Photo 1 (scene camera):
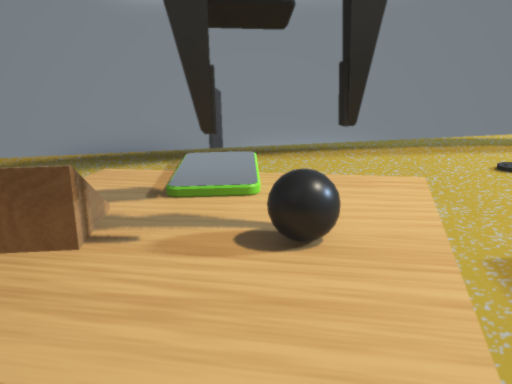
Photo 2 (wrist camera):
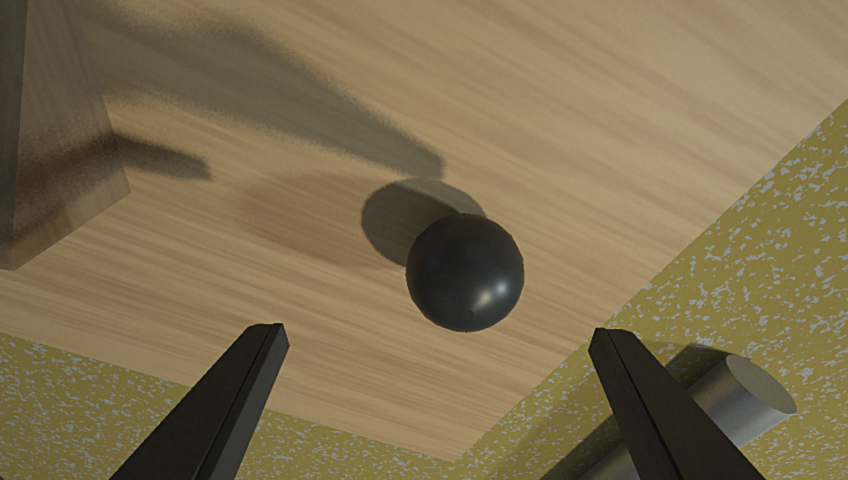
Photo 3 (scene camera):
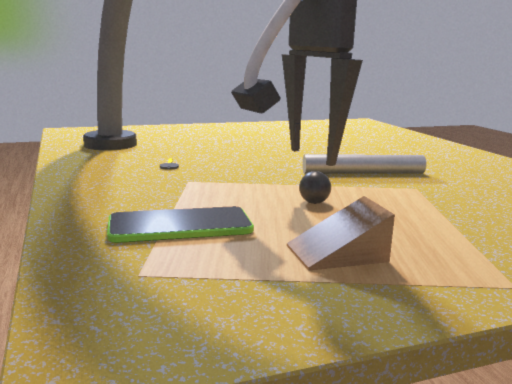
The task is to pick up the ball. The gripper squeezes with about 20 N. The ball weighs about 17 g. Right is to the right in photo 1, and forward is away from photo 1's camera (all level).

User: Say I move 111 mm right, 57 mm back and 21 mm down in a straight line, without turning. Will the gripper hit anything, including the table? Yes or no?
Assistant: No
